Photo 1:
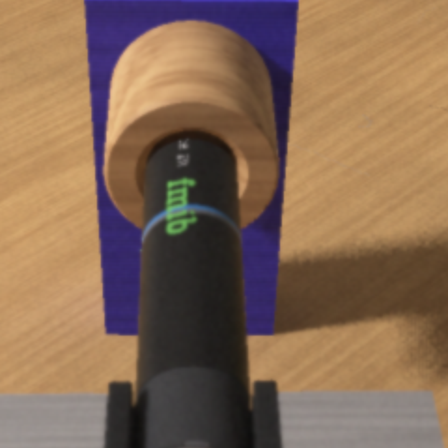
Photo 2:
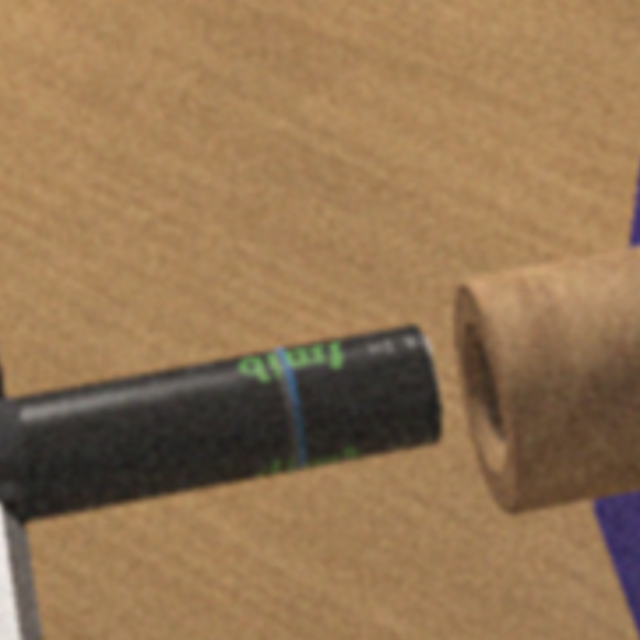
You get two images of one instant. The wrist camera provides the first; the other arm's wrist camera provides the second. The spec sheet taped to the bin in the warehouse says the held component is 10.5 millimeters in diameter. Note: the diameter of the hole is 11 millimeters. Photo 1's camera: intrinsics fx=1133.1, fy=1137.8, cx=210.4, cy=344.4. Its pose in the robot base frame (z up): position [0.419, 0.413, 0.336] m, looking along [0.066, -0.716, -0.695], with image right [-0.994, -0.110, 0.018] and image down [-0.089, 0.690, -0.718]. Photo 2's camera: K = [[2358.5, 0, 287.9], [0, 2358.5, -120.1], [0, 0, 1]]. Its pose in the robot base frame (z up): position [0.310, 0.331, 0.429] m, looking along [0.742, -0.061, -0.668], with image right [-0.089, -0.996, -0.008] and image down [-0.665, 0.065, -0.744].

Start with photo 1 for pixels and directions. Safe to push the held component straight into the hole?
Not yet. Move the held component 3.4 mm to the far side. Then push it straight in.
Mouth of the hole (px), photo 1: (191, 175)
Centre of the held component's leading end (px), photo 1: (191, 177)
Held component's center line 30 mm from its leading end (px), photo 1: (192, 367)
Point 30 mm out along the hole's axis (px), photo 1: (193, 355)
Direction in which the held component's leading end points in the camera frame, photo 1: [-0.02, -0.70, 0.72]
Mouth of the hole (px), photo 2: (483, 396)
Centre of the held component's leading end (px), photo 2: (429, 383)
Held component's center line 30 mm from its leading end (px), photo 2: (85, 447)
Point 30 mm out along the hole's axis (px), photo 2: (145, 460)
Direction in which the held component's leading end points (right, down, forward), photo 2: [0.98, -0.15, 0.15]
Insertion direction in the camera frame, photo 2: [0.98, -0.15, 0.15]
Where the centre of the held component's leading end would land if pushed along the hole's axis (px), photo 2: (484, 372)
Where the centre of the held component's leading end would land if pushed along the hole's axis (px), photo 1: (191, 151)
